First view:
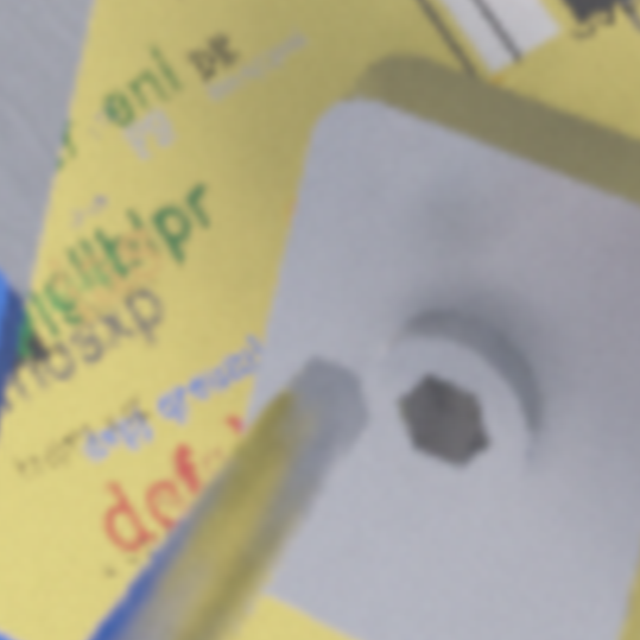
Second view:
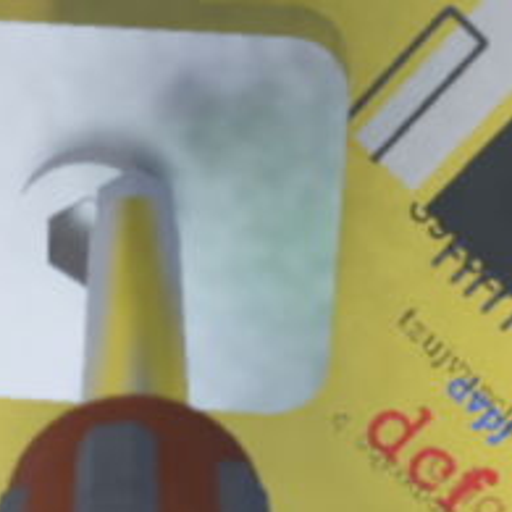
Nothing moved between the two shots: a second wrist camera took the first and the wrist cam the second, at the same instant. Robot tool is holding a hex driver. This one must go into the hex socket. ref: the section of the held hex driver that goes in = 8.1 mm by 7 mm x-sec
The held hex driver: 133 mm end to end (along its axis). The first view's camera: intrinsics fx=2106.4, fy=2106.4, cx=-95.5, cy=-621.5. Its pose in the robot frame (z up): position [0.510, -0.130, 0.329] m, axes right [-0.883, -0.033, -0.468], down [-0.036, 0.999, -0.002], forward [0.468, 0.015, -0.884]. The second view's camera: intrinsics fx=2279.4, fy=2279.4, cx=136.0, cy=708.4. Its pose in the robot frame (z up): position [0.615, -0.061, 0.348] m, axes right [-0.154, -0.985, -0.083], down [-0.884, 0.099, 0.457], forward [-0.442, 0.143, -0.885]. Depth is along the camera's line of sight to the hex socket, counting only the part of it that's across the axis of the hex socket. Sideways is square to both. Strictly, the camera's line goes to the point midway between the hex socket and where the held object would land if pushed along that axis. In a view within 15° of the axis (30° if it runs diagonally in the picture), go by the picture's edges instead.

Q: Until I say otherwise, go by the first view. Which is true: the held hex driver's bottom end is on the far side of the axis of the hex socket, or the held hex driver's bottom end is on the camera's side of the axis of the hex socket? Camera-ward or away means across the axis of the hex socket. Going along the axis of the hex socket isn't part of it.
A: camera's side

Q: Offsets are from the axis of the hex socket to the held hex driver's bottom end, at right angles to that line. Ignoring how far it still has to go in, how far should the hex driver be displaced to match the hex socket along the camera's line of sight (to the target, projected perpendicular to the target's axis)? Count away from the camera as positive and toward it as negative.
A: +3.4 mm

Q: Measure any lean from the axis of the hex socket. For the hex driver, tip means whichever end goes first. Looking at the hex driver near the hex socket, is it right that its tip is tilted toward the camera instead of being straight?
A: No

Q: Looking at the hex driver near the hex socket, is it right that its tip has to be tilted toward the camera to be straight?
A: Yes

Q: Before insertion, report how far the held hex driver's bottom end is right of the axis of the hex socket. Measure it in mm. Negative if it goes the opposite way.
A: -9.4

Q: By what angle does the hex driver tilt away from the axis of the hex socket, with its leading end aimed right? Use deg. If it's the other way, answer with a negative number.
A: 0
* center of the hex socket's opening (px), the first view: (443, 422)
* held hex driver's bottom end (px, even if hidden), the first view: (328, 399)
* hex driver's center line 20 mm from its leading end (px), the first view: (269, 485)
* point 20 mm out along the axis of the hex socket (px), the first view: (388, 521)
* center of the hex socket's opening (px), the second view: (87, 243)
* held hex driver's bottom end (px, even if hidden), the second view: (135, 207)
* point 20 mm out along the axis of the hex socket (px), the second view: (65, 302)
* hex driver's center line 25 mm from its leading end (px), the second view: (134, 295)
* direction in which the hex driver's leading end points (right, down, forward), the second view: [0.00, -0.48, 0.87]
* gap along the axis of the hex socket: 15.9 mm
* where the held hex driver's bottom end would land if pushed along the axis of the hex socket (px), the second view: (148, 165)
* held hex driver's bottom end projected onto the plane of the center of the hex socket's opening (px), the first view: (375, 330)

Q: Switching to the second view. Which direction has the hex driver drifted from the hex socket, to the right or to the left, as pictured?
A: It has drifted to the right.

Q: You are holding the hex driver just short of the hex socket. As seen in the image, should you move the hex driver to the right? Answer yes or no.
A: No
